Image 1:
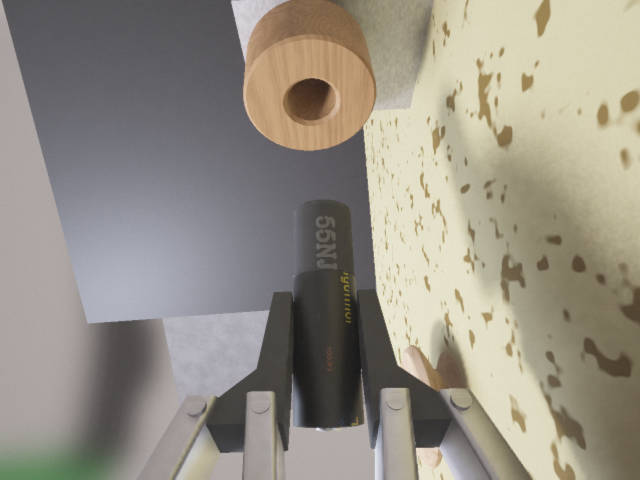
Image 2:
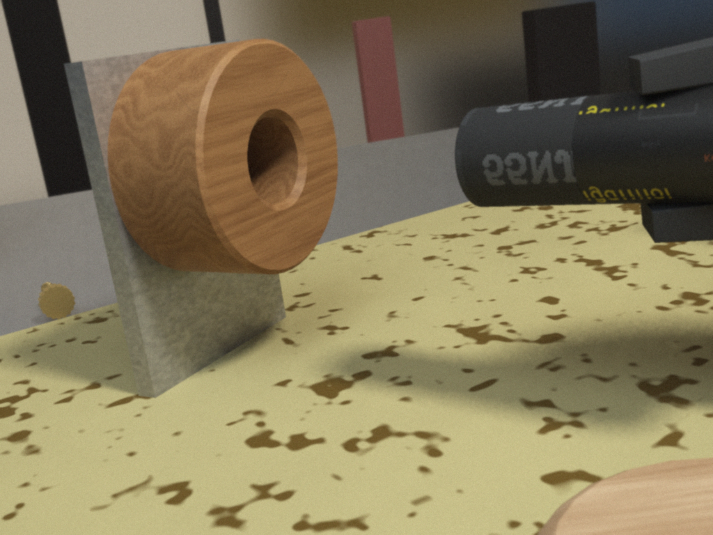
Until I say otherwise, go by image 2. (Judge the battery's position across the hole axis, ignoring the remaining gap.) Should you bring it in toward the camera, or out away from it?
Out away from it
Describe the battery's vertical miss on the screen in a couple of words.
Too far down
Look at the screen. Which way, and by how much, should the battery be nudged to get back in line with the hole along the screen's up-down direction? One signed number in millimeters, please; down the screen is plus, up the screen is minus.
-1.7 mm
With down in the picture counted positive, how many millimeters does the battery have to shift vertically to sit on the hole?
-1.7 mm
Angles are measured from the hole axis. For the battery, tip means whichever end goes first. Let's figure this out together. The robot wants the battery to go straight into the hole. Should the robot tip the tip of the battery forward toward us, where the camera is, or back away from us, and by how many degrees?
Forward toward us, 7.9 degrees.
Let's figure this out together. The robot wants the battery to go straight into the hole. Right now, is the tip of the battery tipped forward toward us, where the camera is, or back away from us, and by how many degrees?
Back away from us, 7.9 degrees.
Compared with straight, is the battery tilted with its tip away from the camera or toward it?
It's tilted with its tip away from the camera.
